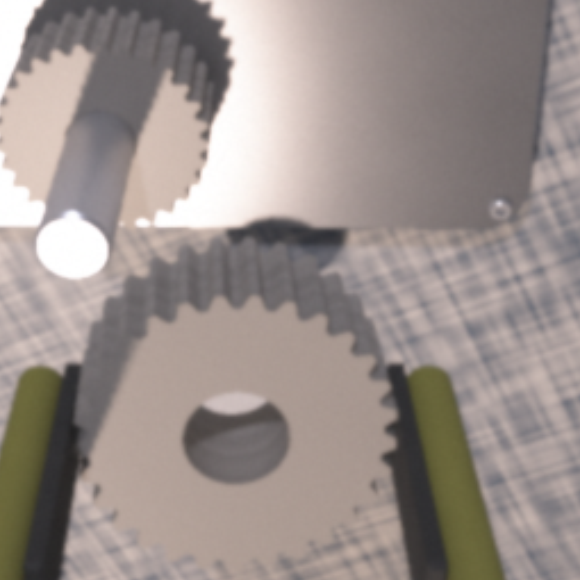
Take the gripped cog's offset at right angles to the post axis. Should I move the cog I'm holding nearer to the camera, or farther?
I should move it farther.
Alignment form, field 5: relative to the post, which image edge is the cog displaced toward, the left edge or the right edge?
Right edge
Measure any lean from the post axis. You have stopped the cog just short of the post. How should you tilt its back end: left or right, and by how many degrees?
Left, 3.4°
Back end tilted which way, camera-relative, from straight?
Toward the camera.
